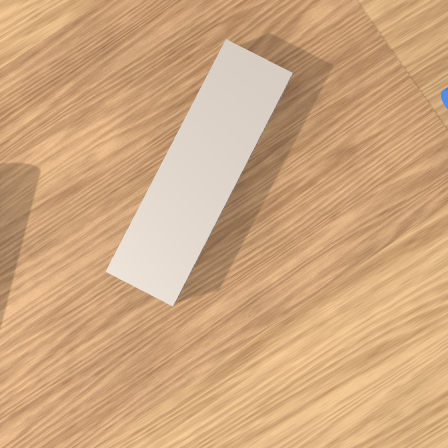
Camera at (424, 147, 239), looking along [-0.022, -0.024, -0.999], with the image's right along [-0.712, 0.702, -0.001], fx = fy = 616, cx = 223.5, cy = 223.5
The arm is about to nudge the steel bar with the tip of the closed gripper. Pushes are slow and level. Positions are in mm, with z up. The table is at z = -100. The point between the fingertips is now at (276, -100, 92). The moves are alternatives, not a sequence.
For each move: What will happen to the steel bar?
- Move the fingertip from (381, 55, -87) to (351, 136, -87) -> It slides, and turns clockwise by about 45° (seen from above).
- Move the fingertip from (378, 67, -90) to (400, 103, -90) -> It slides, and turns clockwise by about 15° (seen from above).
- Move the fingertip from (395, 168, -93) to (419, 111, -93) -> It slides, and turns clockwise by about 25° (seen from above).
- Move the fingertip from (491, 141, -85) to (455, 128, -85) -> It slides along with almost no turn.
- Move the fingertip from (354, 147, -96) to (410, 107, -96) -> It slides, and turns counterclockwise by about 20° (seen from above).
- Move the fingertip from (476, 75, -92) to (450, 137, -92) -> It slides, and turns counterclockwise by about 25° (seen from above).
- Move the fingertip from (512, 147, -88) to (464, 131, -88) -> It slides along with almost no turn.
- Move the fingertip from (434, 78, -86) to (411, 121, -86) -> It slides, and turns counterclockwise by about 25° (seen from above).
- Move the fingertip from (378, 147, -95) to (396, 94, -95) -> It slides, and turns counterclockwise by about 30° (seen from above).
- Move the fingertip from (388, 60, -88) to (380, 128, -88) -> It slides, and turns clockwise by about 40° (seen from above).
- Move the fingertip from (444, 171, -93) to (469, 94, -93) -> It slides, and turns clockwise by about 40° (seen from above).
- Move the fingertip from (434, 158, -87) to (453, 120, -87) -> It slides, and turns clockwise by about 25° (seen from above).
